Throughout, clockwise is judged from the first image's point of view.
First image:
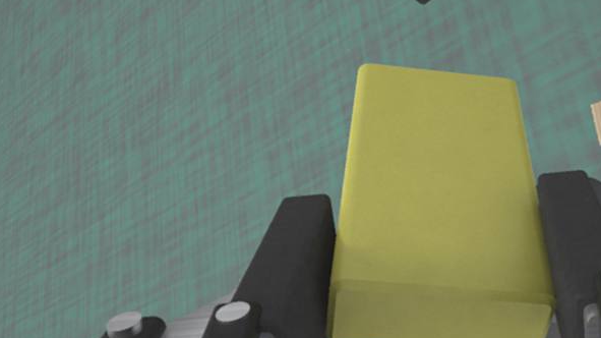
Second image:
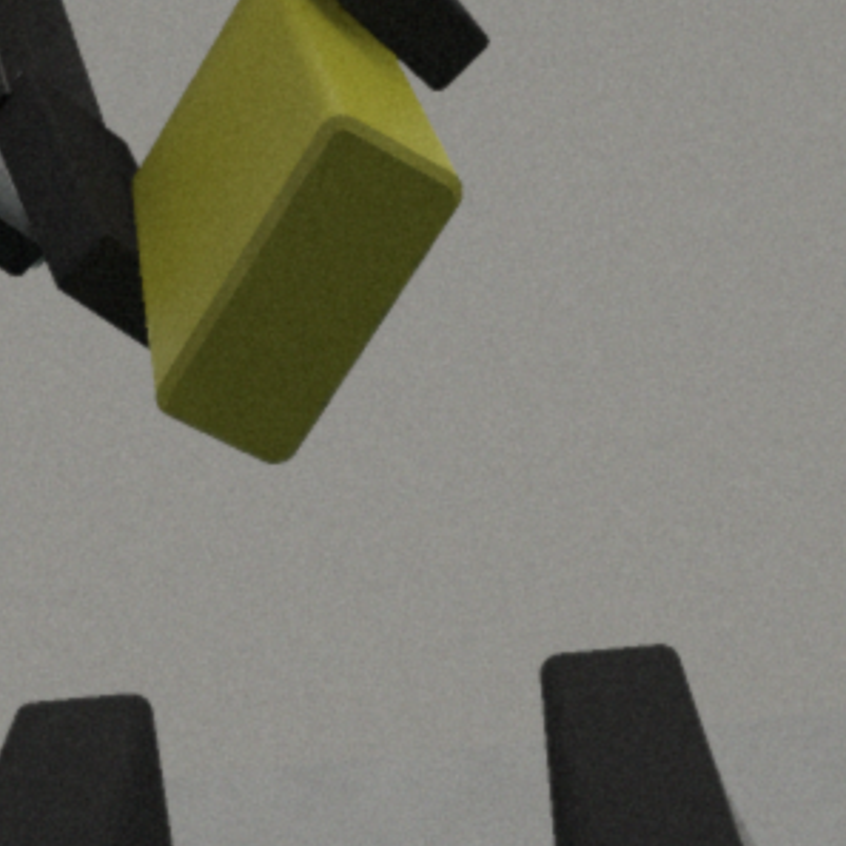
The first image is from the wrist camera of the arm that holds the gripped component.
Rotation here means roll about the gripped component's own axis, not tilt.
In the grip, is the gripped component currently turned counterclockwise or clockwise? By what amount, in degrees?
14° clockwise
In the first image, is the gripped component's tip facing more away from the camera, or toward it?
away
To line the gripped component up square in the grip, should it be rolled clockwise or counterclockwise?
counterclockwise
